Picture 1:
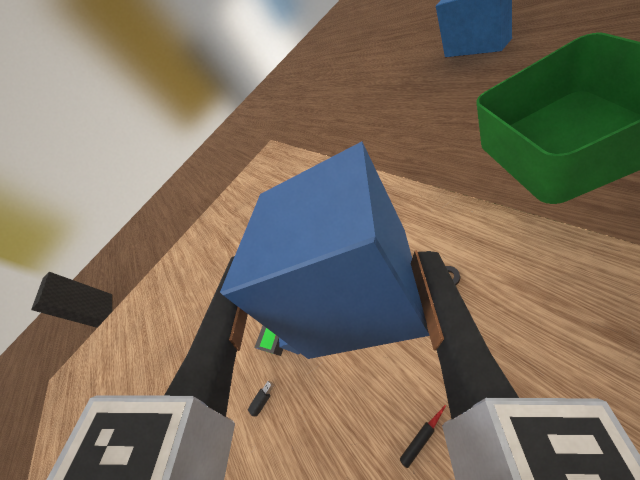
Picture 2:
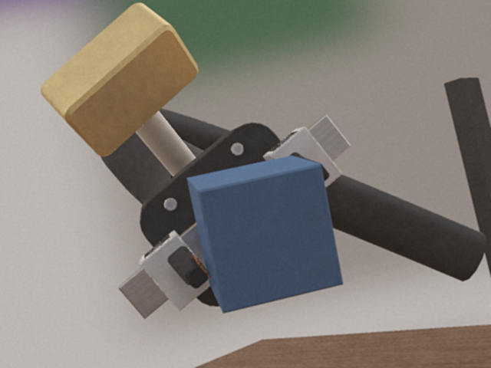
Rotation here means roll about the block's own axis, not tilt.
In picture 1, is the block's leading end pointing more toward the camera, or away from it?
away

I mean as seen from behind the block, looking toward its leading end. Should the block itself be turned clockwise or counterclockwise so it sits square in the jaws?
clockwise

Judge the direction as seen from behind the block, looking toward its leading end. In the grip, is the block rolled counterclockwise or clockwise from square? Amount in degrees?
counterclockwise, 27°

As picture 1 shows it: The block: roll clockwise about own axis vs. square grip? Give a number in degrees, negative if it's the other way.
-27
